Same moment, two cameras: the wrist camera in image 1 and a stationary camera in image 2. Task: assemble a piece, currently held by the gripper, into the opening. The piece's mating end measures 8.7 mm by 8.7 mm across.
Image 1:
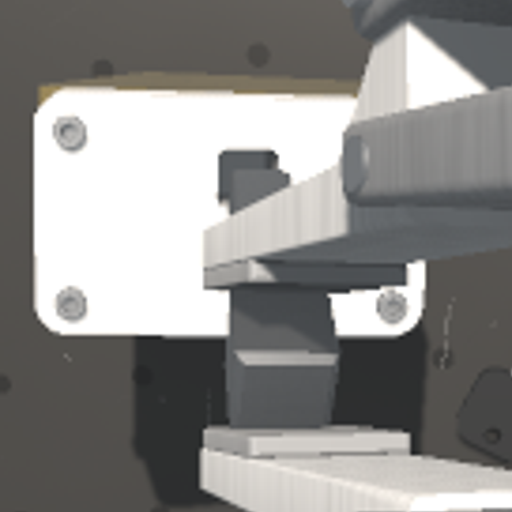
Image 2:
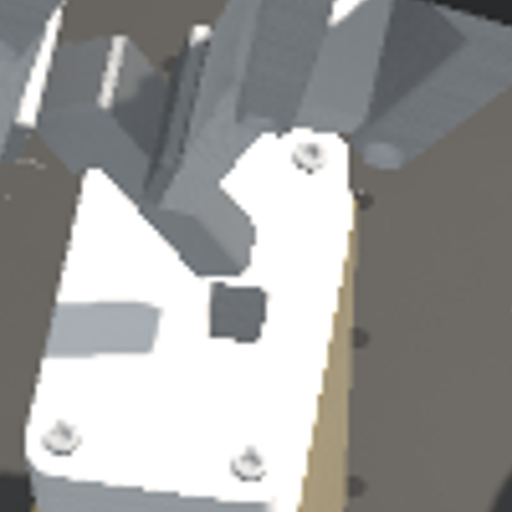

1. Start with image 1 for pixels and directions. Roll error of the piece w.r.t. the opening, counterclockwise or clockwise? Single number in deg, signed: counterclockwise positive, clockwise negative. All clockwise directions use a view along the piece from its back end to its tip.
0

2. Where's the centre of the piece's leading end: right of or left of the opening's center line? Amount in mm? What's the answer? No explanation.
0 mm
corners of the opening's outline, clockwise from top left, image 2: (207, 280), (272, 288), (261, 345), (195, 336)

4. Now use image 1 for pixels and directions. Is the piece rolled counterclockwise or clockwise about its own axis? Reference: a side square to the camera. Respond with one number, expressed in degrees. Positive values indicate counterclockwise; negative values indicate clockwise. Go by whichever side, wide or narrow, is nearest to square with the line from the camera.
-10
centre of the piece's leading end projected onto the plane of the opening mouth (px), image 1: (247, 180)
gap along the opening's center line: 16 mm
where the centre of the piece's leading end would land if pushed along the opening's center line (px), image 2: (232, 312)
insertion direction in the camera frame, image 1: [-0.13, -0.25, 0.96]
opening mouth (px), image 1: (247, 179)
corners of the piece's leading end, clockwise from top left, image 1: (230, 167), (291, 169), (286, 219), (227, 218)
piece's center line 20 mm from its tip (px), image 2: (158, 172)
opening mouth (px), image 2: (234, 312)
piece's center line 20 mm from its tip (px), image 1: (269, 279)
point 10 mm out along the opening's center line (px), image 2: (230, 276)
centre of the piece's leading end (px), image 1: (258, 194)
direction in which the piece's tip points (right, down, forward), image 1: [-0.09, -0.65, 0.76]
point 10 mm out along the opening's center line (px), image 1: (254, 187)
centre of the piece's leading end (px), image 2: (227, 252)

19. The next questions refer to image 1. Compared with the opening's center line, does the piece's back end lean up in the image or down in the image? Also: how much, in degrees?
26° down

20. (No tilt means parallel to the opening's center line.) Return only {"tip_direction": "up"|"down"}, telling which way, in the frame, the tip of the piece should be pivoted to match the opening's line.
{"tip_direction": "down"}

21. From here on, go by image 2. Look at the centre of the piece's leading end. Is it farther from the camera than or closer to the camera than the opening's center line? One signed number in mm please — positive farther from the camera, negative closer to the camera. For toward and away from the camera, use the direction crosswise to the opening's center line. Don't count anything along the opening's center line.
0

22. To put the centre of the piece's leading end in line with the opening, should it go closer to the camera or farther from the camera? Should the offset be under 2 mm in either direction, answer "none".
none
